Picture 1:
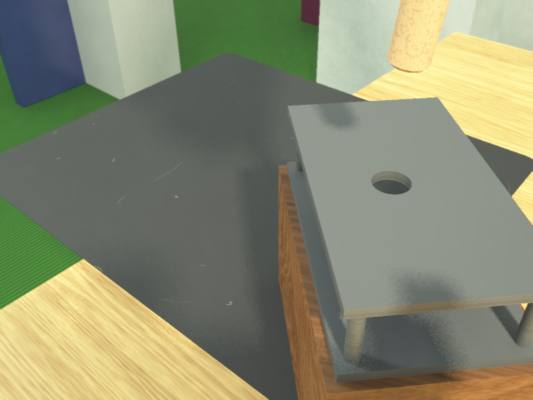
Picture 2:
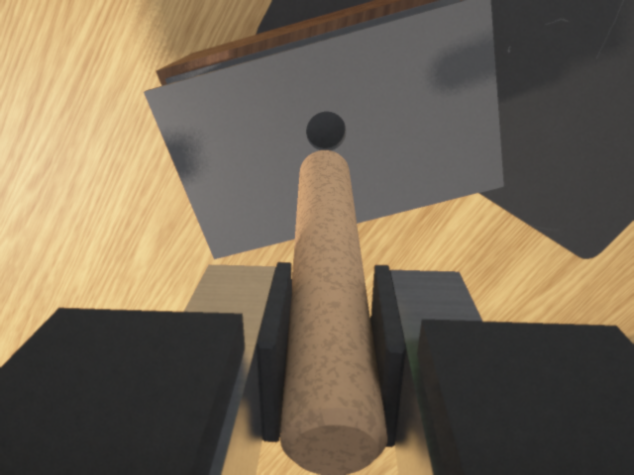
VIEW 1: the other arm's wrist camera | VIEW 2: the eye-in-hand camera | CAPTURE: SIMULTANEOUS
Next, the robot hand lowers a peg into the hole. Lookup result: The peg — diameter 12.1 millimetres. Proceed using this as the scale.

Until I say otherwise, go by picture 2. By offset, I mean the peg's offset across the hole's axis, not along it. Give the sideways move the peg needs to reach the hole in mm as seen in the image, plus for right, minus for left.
+3 mm
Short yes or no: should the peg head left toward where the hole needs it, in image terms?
No
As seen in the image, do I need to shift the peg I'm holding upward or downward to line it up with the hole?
downward
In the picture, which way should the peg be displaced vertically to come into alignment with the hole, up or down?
Down
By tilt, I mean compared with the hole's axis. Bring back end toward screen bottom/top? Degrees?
Toward screen top, 6°
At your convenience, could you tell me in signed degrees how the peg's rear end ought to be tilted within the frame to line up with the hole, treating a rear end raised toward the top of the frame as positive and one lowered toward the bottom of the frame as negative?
+6°
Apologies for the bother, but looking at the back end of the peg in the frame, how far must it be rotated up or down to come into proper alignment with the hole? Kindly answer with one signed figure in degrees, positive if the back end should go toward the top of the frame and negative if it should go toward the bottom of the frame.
+6°
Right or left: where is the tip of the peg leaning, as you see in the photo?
right
